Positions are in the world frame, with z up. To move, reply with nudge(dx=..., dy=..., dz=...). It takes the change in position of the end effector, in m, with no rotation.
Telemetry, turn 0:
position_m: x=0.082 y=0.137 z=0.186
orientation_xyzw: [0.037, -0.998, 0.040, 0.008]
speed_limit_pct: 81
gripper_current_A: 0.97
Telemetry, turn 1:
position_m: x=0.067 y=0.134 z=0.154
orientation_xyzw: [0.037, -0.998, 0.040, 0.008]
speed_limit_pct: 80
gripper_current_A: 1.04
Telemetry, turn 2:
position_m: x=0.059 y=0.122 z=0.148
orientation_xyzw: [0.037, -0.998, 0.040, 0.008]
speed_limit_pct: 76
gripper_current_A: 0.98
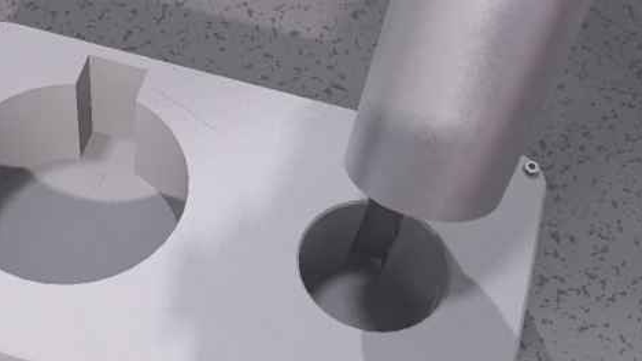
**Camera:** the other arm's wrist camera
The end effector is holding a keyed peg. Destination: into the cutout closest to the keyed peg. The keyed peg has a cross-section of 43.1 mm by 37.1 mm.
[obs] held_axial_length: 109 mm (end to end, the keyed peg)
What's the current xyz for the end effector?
x=0.059 y=0.122 z=0.148
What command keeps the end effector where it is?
nudge(dx=0.000, dy=0.000, dz=0.000)
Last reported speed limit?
76%
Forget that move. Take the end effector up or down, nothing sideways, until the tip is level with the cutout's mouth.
nudge(dx=0.000, dy=0.000, dz=-0.026)
